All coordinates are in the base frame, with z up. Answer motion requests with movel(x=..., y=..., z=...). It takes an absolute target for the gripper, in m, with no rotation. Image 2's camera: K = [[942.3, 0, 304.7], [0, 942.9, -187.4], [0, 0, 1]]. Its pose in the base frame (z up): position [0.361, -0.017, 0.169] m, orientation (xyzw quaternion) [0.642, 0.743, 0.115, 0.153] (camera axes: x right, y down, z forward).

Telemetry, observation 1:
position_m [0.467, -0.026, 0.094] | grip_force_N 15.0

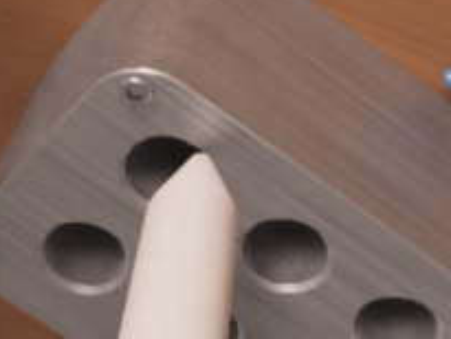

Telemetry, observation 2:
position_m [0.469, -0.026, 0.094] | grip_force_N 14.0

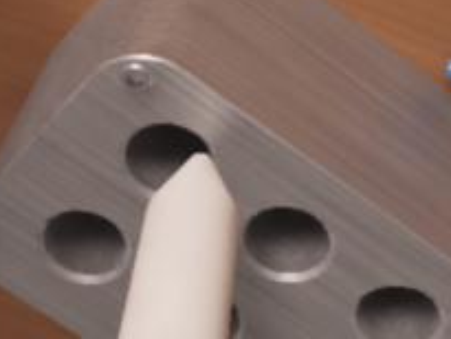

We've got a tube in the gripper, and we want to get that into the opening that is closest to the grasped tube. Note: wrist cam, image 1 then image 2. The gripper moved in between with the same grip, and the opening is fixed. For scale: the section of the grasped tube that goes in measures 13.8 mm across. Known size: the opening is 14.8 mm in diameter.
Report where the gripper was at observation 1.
[0.467, -0.026, 0.094]

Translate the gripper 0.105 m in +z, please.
movel(x=0.469, y=-0.026, z=0.199)
